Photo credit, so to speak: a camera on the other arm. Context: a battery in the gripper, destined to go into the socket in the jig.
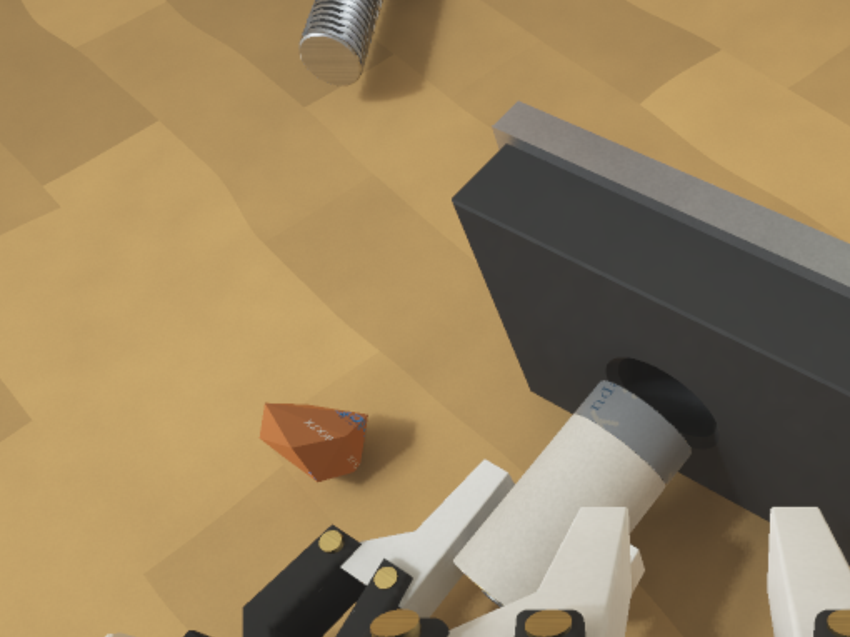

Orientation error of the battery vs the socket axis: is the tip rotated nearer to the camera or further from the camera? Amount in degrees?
Nearer, 10°

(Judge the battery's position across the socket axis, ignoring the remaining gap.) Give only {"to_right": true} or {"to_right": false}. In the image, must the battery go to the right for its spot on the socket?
{"to_right": true}

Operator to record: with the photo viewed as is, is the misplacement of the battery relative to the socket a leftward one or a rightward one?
Leftward

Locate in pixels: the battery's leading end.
(646, 417)

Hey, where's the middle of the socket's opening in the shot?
(661, 405)

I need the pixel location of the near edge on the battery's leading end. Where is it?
(653, 406)

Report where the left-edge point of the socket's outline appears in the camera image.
(614, 370)

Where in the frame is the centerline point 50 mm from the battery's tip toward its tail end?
(502, 598)

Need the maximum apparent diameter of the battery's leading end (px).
116 px

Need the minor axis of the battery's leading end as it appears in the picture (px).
24 px

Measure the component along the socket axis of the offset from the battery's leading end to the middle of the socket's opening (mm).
4.6 mm

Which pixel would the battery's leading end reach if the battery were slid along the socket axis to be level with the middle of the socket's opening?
(657, 402)

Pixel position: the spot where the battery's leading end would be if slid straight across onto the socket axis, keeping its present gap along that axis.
(650, 420)
